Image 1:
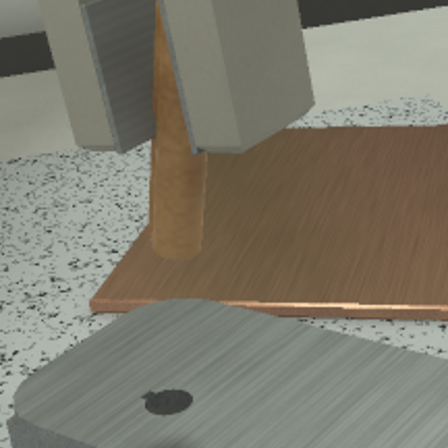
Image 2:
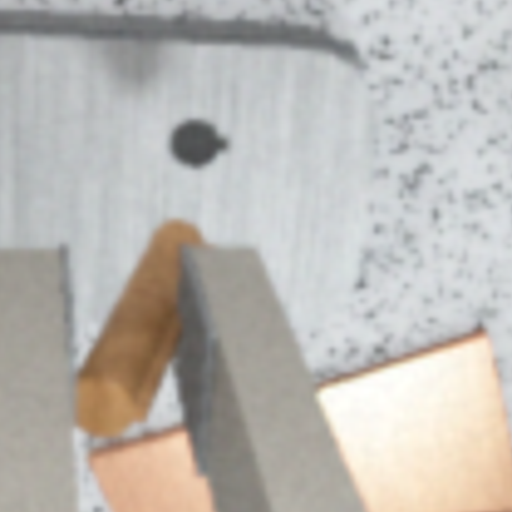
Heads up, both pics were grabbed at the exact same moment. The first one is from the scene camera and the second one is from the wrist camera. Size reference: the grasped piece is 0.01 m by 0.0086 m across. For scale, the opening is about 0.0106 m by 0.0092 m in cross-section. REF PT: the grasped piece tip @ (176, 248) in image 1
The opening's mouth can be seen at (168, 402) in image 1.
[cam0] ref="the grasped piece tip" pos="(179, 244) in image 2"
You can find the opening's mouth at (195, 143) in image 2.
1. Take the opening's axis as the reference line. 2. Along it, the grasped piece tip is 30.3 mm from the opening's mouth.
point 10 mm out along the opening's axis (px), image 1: (161, 356)
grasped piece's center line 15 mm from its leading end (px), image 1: (180, 173)
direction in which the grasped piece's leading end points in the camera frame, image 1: [-0.08, 0.80, 0.59]
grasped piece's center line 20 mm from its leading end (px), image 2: (149, 305)
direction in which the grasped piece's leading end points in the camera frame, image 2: [0.31, -0.30, 0.90]
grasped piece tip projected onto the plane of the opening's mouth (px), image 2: (176, 168)
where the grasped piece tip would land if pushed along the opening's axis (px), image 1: (197, 393)
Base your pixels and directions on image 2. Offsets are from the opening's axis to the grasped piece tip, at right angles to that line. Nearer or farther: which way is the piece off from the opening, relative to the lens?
Farther
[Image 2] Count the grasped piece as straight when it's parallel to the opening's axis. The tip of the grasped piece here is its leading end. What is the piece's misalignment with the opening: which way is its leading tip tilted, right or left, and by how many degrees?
Right, 13 degrees
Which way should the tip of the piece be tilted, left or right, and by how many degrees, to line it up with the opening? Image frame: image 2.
Left, 13 degrees
